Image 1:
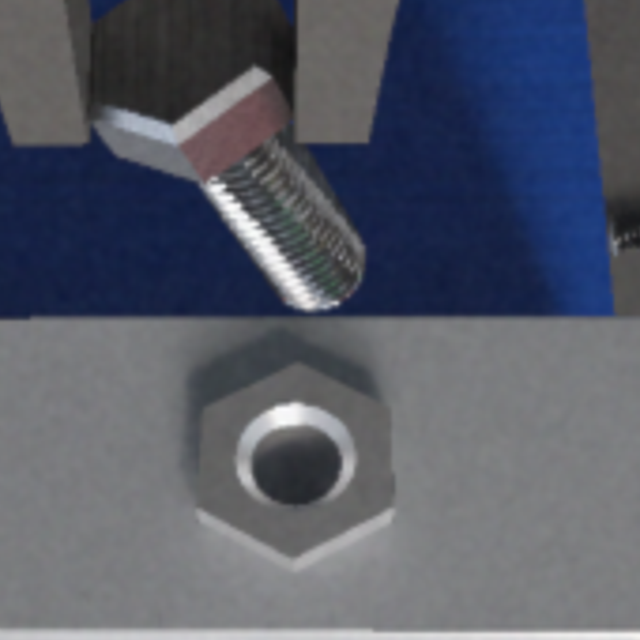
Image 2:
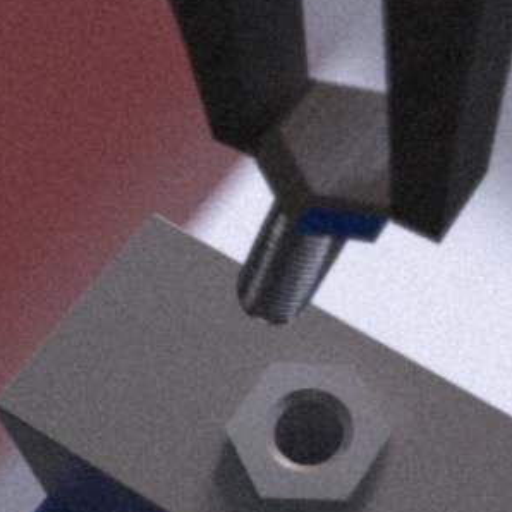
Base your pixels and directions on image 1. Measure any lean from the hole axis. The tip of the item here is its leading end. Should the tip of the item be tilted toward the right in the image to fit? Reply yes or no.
no
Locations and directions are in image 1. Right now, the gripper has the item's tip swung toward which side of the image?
Right
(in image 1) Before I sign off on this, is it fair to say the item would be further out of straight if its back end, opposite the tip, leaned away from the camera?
No
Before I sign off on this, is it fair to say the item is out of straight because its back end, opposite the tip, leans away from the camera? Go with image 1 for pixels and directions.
No
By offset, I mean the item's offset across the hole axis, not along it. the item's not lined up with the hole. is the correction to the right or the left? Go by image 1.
to the left
